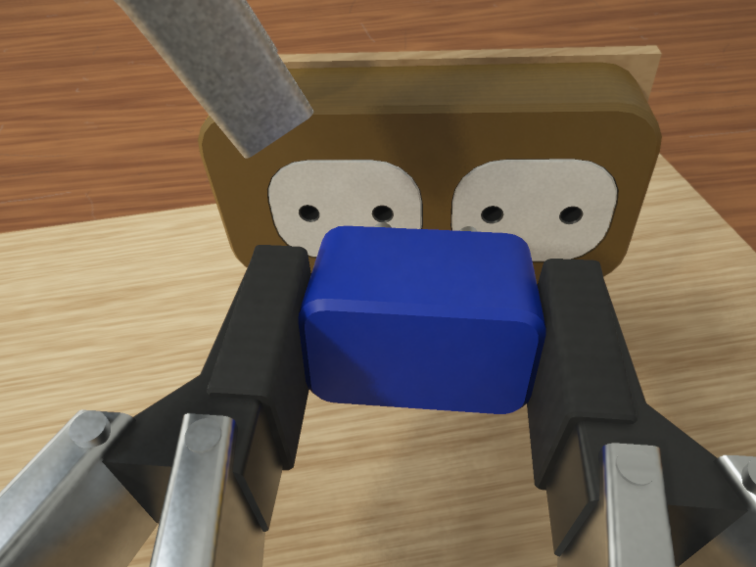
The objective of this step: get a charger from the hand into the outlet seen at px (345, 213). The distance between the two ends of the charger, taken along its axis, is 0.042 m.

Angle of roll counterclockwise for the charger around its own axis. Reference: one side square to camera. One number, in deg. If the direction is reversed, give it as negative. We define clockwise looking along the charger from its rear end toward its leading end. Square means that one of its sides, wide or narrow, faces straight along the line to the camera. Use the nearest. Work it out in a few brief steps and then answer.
Across its leading end, its midline runs from [374, 229] to [477, 233]
Square to the camera, that would run from [374, 228] to [477, 233]
So it's rolled about 0°
Final answer: 0

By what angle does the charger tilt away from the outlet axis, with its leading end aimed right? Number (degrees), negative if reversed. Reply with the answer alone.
1

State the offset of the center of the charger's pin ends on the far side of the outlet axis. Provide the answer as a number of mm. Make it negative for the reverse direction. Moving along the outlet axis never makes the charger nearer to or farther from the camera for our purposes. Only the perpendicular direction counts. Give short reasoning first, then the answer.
Leading end at [425, 231], outlet at [345, 213]
Gap along the axis ≈ 15.1 mm
Pushed straight in, it lands at [427, 192]
Its miss has a component of 33.2 px towards the camera
Scale that way ≈ 3.27 px/mm
Offset = 33.2 / 3.27 = 10.2 mm
Final answer: -10.2

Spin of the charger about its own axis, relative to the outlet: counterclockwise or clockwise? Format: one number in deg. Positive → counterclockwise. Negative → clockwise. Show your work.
Across its leading end, its midline runs from [374, 229] to [477, 233]
Matched to the outlet, that would run from [374, 231] to [477, 231]
So it's rolled about 3° clockwise
Final answer: -3

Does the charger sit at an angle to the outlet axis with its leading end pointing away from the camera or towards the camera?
away

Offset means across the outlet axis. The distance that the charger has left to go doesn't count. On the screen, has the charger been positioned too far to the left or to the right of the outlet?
It has been positioned too far to the right.

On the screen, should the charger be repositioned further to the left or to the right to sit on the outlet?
It should be repositioned further to the left.
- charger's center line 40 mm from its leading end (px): [418, 358]
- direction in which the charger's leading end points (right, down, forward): [0.09, -0.62, 0.78]
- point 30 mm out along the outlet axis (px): [327, 297]
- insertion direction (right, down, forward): [0.09, -0.71, 0.70]
